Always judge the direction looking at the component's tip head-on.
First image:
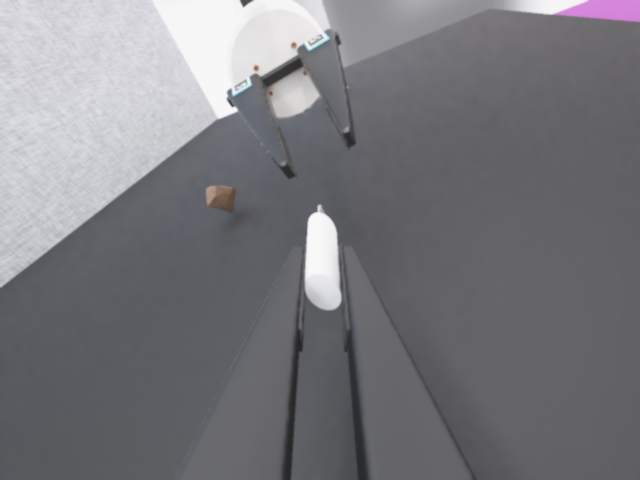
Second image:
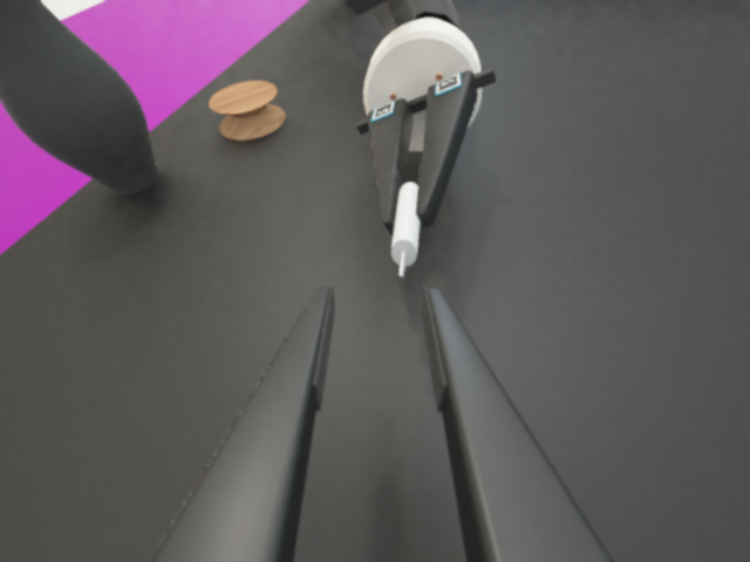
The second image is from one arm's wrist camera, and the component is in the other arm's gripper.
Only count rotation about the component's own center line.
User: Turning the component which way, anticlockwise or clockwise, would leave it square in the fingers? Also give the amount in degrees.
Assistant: 21 degrees anticlockwise
